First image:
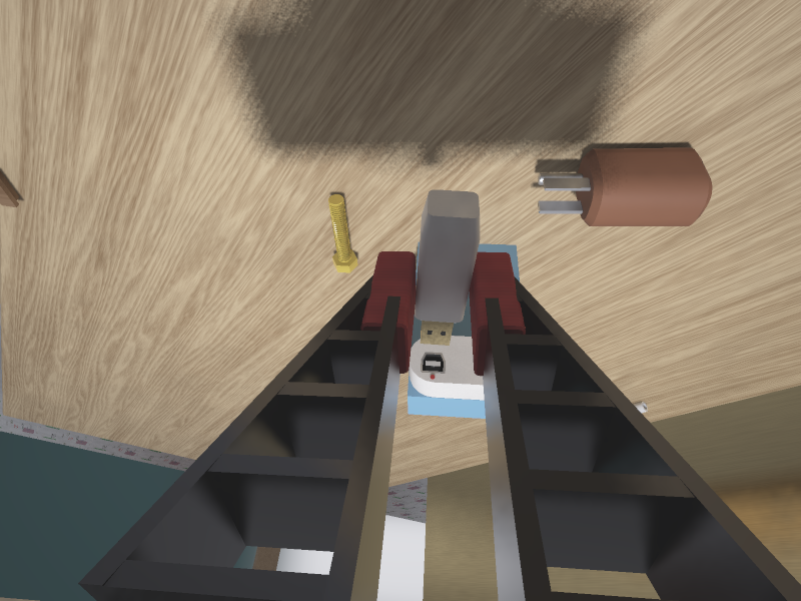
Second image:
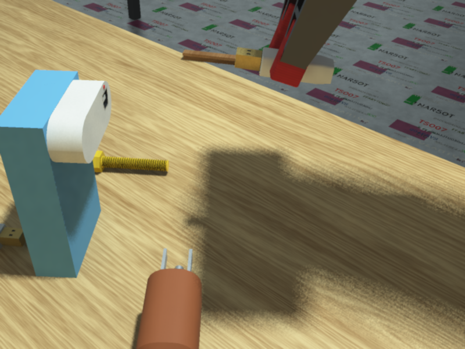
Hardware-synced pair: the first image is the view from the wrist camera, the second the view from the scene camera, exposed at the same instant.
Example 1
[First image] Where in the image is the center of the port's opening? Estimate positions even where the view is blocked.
[433, 362]

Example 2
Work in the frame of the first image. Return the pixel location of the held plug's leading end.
[434, 334]

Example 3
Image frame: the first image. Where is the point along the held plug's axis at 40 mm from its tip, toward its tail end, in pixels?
[450, 223]

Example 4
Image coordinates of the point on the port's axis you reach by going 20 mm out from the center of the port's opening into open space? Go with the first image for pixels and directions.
[434, 338]

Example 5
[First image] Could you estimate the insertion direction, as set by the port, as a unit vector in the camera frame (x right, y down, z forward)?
[0.03, 0.58, 0.82]

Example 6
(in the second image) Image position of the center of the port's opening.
[105, 99]

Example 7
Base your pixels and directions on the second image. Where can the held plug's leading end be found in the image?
[235, 57]

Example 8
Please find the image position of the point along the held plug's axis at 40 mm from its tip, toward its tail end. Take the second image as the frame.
[320, 69]

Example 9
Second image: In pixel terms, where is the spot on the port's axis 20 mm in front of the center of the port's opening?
[145, 100]

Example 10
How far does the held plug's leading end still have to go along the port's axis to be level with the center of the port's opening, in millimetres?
64.2 mm

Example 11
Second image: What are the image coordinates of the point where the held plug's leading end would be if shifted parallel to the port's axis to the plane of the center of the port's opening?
[99, 52]

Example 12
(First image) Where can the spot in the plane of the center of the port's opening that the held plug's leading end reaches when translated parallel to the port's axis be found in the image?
[430, 418]

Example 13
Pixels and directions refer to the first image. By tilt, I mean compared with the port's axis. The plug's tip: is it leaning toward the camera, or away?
toward

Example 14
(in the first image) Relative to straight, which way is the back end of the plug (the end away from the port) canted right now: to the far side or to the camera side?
Far side

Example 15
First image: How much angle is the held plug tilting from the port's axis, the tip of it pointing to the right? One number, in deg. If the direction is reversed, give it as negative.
-3

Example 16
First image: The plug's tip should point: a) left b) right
b

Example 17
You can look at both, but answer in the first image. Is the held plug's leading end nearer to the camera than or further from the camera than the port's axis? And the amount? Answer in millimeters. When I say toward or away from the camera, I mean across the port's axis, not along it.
Nearer, 24.5 mm

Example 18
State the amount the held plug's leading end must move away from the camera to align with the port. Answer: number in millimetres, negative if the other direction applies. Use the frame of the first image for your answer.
24.5
